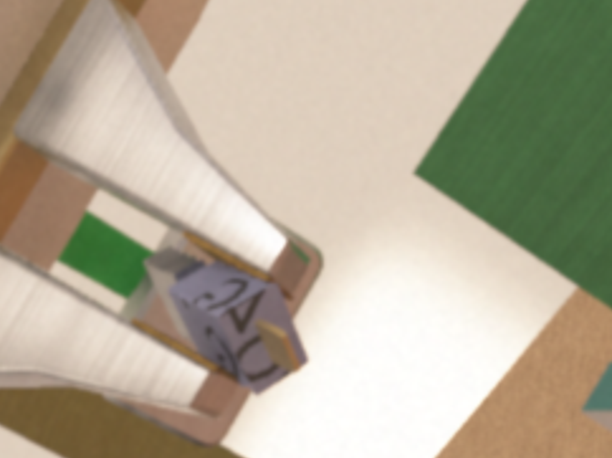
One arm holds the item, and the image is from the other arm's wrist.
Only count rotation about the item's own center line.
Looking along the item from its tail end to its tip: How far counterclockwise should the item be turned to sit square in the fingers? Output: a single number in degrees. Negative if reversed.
-31

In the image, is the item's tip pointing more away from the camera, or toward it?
toward

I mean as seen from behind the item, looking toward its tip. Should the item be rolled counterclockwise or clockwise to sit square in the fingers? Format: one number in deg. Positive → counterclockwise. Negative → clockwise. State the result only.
-31
